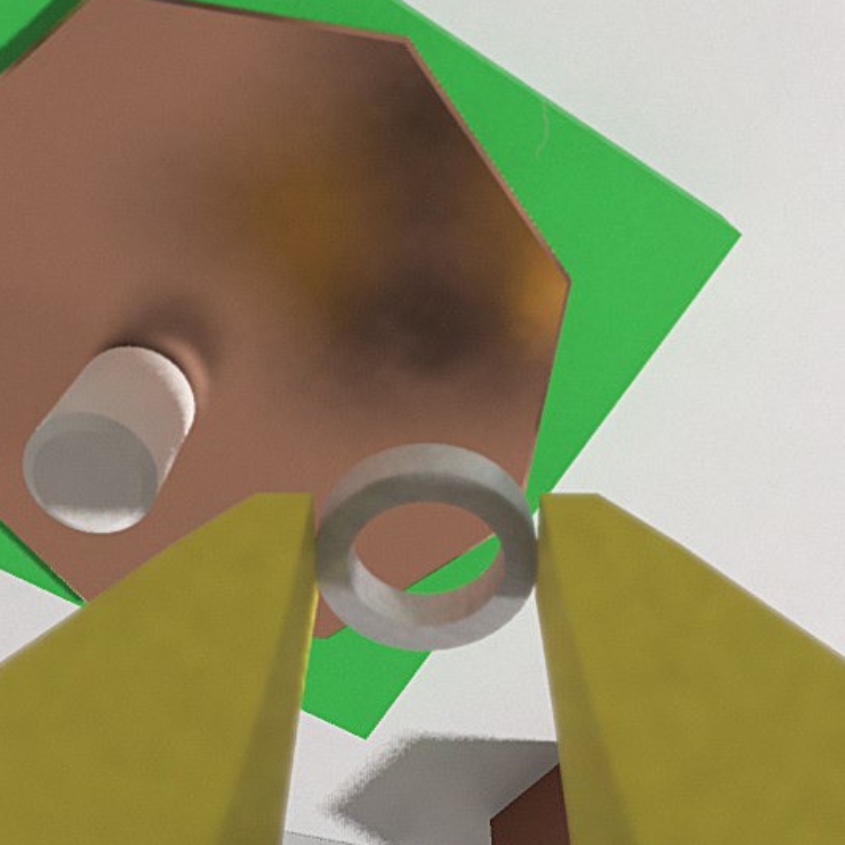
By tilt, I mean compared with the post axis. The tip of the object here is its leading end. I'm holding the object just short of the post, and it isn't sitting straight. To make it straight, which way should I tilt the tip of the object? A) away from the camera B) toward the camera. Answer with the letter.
A
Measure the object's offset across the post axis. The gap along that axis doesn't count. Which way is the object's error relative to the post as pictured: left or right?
Right
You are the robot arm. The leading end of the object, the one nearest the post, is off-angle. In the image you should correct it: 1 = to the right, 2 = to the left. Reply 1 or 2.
1
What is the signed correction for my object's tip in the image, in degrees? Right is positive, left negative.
2.2°
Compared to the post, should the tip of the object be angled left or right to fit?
Right.
